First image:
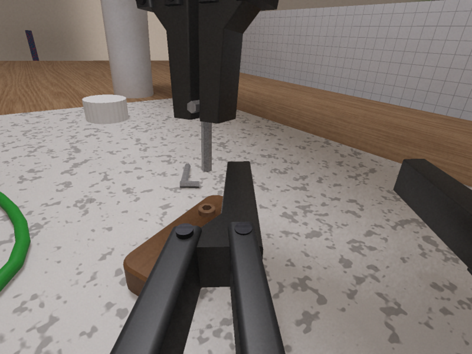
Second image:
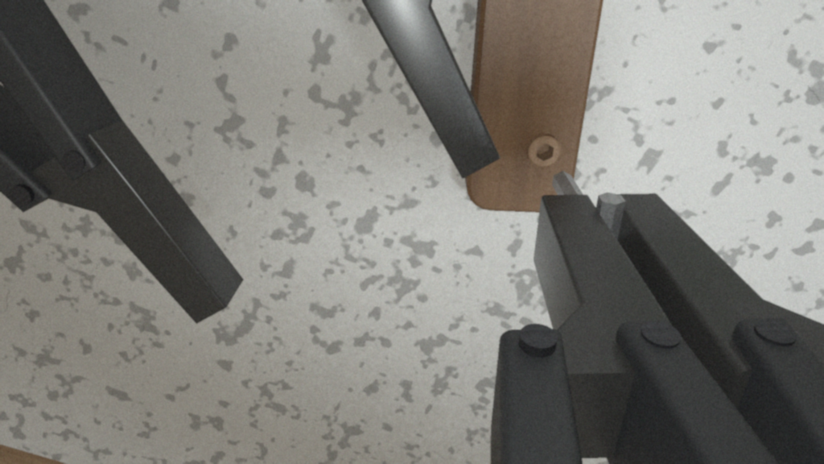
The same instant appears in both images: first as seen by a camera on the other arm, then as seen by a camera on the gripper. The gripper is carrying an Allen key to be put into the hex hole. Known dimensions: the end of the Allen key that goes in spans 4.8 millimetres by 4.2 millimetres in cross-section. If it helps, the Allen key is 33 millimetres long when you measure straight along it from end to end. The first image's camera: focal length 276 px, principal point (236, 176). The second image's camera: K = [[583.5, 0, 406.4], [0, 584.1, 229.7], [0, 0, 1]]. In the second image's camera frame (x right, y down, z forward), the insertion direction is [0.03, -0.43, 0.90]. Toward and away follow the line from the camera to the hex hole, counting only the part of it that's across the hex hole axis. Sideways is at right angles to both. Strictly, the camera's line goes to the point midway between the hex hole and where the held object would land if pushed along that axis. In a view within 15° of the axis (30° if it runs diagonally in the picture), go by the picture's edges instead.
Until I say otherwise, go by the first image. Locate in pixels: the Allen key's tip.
(206, 170)
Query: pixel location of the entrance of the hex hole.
(206, 207)
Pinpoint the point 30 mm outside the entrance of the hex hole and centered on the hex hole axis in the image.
(206, 152)
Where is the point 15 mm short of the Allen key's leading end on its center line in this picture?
(206, 139)
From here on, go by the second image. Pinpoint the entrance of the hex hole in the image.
(544, 152)
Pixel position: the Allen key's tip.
(561, 179)
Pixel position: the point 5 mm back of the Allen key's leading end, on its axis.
(566, 189)
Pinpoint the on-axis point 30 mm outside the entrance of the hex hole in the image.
(570, 194)
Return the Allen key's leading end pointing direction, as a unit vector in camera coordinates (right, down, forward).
[-0.03, -0.50, 0.86]
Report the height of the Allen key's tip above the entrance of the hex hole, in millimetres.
21
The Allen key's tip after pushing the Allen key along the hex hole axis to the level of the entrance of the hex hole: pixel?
(544, 152)
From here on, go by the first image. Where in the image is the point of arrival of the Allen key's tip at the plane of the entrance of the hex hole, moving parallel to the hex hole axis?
(206, 207)
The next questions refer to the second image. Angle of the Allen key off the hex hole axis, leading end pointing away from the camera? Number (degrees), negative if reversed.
-5
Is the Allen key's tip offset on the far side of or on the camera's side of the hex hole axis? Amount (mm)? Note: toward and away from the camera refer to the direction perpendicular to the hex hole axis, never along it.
0 mm
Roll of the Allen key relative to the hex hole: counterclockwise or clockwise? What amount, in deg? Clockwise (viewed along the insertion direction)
2 degrees counterclockwise
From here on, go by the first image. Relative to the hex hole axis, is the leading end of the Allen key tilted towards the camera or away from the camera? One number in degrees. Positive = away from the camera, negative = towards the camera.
-5
